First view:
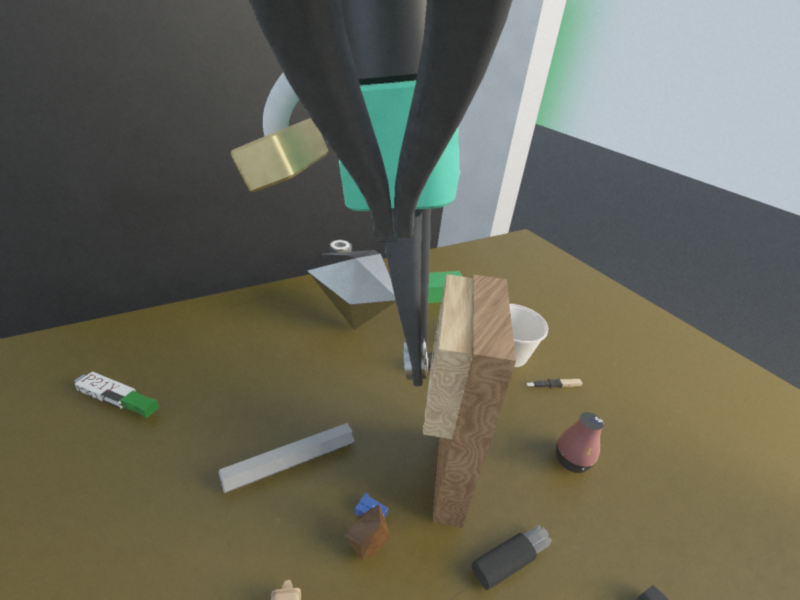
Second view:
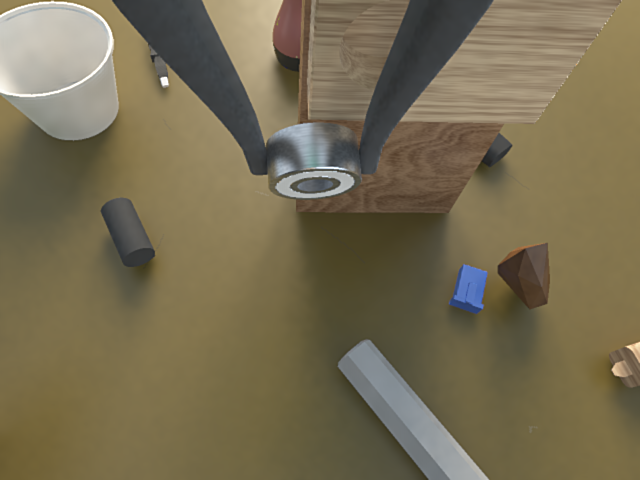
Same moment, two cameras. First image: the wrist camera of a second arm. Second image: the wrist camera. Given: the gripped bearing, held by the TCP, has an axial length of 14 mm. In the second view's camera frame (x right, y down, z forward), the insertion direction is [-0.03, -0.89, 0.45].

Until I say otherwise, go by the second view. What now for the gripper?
Tilt the gripped bearing's back end 14° toward the camera, pivoting on its leading end. Shift the gripped bearing 25.9 mm right and 29.5 mm toward the camera. Then guide it straight in.
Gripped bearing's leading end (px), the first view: (425, 358)
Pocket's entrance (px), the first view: (435, 340)
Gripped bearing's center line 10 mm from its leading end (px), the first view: (411, 359)
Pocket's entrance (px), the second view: (396, 49)
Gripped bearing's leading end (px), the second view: (311, 144)
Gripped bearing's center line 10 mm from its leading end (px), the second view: (314, 173)
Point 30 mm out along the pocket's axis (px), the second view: (410, 143)
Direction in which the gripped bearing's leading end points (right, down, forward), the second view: [-0.08, -0.97, 0.22]
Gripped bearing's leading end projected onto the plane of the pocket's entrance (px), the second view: (311, 133)
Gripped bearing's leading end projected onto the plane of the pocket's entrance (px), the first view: (431, 359)
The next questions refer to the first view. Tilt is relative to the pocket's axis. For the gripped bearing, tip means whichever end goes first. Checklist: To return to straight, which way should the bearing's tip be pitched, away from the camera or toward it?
The tip should be pitched 6° away from the camera.
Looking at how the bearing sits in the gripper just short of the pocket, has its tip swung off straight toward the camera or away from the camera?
Its tip has swung 6° toward the camera.
